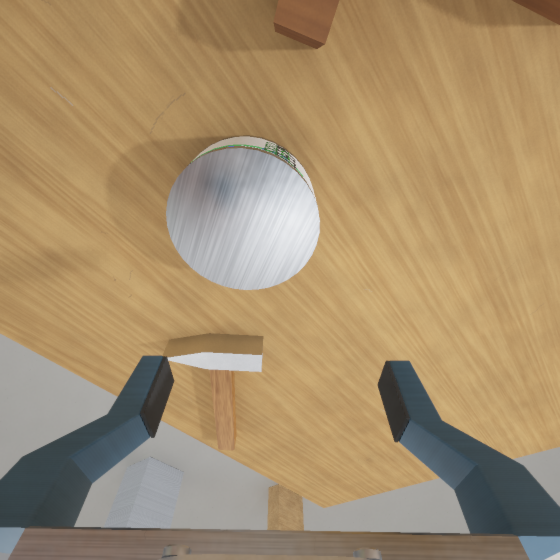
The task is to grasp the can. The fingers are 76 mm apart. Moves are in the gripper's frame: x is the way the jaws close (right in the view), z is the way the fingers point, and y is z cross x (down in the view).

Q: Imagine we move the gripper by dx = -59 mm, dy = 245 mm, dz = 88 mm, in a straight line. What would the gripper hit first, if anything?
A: Nothing

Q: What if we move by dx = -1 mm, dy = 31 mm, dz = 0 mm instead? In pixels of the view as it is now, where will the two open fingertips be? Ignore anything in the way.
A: (182, 416) and (362, 419)

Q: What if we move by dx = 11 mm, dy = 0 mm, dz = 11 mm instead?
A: (208, 345) and (401, 349)

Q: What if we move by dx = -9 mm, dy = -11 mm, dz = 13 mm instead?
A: (153, 320) and (354, 324)

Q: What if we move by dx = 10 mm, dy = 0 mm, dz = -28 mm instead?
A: (174, 451) and (441, 456)

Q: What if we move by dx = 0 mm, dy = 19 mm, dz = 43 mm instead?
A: (204, 323) and (350, 326)

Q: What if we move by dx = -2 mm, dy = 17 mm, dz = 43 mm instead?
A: (198, 320) and (346, 323)

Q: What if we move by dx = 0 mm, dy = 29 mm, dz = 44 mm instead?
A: (206, 335) and (347, 338)
